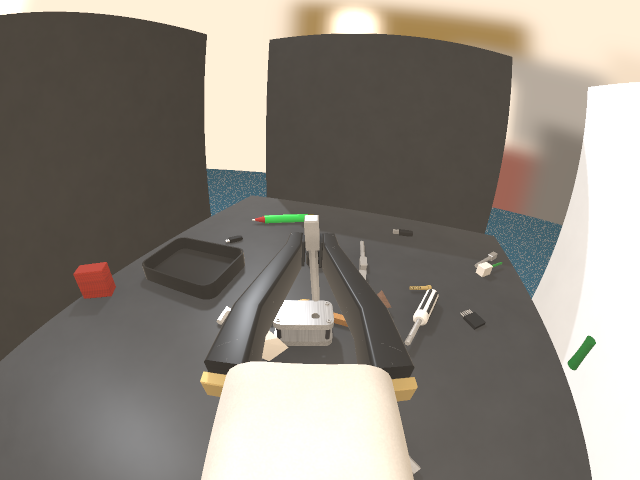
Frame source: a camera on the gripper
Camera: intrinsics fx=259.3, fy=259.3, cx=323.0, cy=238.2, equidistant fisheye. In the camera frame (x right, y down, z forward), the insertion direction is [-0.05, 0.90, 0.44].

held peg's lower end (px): [315, 298]
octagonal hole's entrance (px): [315, 316]
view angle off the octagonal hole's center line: 47°
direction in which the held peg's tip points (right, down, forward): [0.02, 0.82, 0.57]
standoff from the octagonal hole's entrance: 25 mm
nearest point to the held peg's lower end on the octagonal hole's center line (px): [316, 296]
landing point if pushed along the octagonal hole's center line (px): [315, 318]
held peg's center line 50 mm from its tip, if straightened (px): [318, 250]
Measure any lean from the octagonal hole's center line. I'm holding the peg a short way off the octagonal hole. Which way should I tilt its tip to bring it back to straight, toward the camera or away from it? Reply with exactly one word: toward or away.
toward
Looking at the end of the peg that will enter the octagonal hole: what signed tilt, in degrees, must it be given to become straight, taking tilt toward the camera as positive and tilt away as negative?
9°
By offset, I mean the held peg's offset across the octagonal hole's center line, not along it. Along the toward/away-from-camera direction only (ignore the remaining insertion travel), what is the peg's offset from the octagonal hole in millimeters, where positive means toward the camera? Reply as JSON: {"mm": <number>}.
{"mm": 4}
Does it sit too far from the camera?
No.
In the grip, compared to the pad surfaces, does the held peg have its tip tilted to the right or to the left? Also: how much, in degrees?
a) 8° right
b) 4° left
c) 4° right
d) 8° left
c
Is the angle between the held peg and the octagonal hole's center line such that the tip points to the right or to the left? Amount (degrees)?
right, 4°
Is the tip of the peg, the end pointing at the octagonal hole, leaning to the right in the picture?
Yes
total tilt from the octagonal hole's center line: 10°
